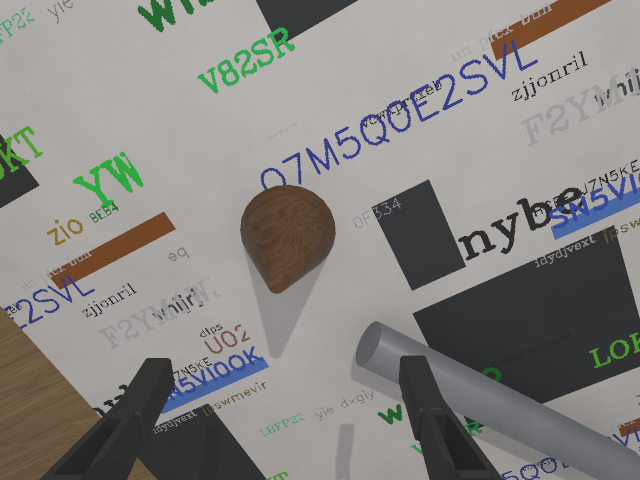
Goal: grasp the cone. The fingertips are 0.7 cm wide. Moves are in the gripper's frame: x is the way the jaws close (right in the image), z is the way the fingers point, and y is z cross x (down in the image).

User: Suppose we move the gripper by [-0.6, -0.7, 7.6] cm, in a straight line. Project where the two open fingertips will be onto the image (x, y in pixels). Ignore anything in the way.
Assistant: [211, 255] and [355, 253]

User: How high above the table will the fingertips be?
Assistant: 2.1 cm

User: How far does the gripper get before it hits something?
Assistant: All the way

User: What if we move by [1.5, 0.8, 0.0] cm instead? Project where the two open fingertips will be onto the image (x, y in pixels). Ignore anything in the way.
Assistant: [225, 392] and [445, 390]

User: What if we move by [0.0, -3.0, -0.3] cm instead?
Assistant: [155, 286] and [407, 284]
